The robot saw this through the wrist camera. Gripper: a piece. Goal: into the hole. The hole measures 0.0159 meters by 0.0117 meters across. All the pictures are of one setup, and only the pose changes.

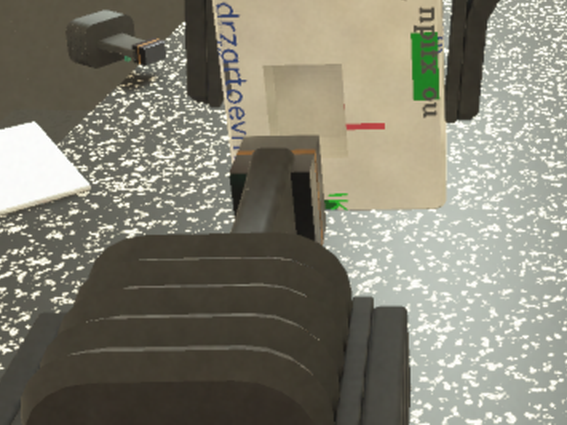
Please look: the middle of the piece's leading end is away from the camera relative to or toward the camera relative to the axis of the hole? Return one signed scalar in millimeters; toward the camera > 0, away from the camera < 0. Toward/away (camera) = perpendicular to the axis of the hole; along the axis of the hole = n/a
0.0
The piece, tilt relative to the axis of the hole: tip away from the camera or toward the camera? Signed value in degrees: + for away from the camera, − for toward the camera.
0
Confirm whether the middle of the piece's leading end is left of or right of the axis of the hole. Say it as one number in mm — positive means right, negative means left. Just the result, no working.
0.0
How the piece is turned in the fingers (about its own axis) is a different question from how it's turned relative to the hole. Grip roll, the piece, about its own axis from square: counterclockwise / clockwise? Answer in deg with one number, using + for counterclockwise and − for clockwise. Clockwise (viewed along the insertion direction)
0

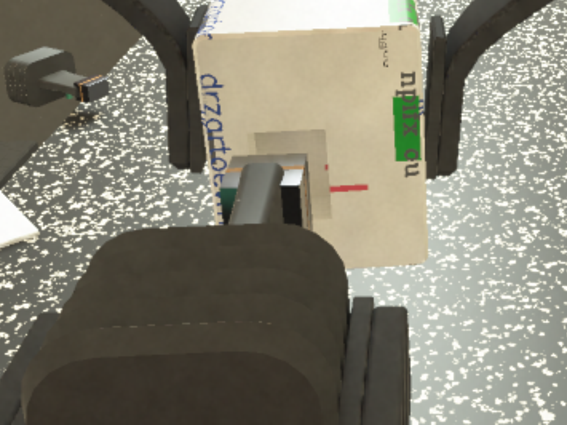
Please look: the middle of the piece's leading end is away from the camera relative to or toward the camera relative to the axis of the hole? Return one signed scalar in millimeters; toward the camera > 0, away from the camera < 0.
7.0
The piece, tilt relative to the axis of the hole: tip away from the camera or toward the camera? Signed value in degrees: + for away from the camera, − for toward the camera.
4
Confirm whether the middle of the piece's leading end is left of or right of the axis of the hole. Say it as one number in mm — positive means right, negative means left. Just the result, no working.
-1.7
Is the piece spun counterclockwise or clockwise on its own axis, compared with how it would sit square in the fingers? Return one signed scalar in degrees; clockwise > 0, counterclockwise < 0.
0

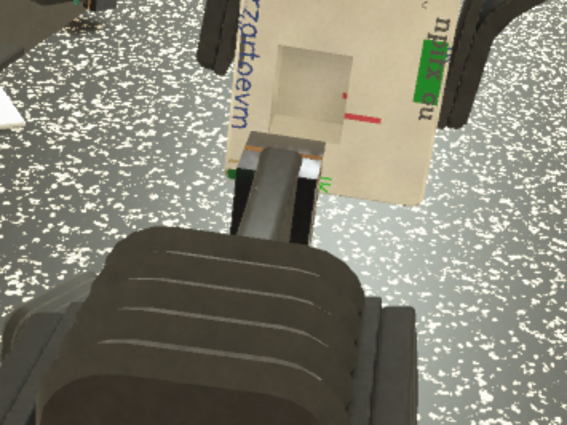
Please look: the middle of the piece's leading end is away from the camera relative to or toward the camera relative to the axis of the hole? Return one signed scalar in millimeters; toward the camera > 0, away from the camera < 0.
0.8
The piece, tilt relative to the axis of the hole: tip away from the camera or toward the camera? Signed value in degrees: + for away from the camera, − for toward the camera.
0
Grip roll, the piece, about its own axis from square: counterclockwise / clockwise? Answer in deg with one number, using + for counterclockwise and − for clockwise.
-11

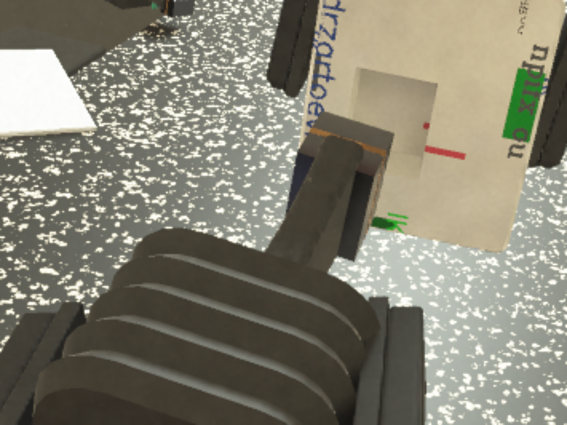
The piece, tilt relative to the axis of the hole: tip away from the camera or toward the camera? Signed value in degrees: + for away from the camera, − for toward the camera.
-8
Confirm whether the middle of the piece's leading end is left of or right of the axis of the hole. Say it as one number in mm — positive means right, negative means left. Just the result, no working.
-3.2
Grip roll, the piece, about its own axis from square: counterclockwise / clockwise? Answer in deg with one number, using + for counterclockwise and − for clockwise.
-14

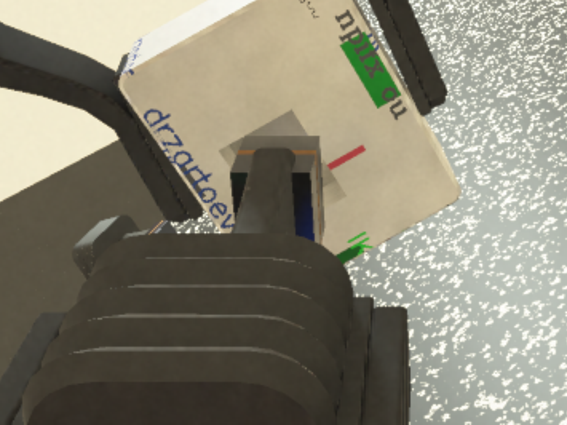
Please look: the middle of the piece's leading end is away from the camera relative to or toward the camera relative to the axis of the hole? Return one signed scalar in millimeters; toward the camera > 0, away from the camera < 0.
3.5
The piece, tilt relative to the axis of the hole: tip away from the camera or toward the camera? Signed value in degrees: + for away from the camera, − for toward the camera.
-6
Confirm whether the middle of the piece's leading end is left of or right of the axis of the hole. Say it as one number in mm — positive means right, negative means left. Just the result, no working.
0.3
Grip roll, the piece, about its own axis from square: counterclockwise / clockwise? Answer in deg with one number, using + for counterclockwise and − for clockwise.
-1
